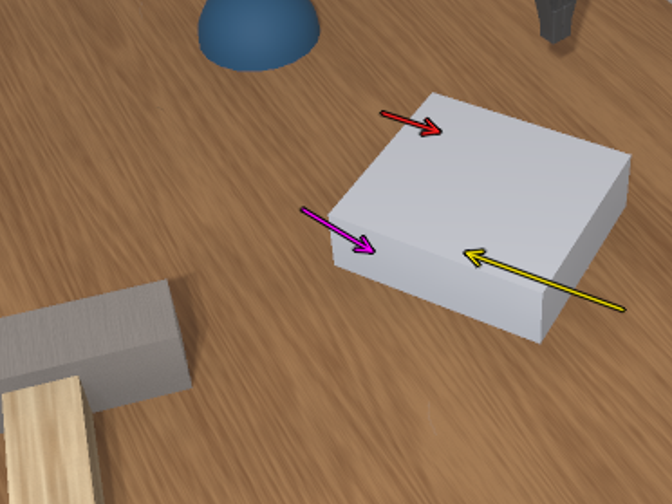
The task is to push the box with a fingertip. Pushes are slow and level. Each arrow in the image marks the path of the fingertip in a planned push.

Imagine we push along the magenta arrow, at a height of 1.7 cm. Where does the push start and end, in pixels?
From [303, 209] to [371, 251]

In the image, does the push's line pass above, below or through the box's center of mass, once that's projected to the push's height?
Below it

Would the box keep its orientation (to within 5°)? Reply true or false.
false
